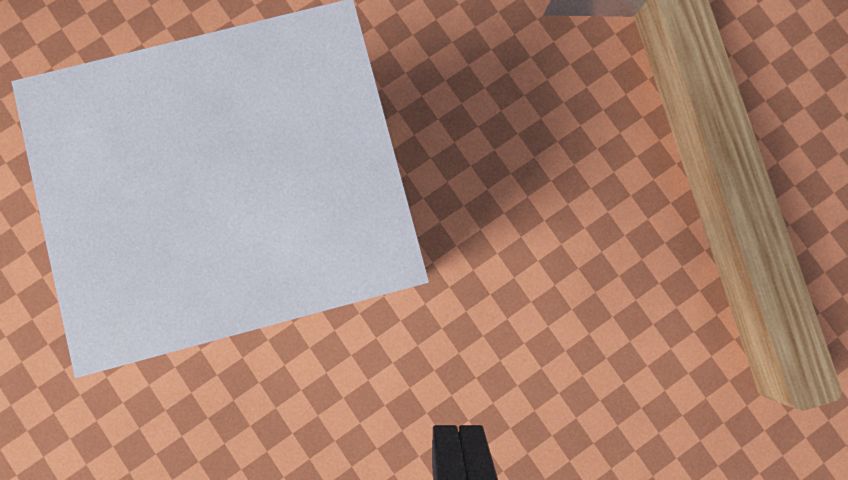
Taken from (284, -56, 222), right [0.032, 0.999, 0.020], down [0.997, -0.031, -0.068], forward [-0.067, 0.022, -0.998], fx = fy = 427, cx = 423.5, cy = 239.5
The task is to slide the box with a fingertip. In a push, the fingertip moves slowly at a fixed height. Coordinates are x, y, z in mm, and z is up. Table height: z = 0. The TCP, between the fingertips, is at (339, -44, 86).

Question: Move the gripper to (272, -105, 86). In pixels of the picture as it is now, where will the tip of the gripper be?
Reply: (259, 237)

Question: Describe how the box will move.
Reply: It slides along with almost no turn.
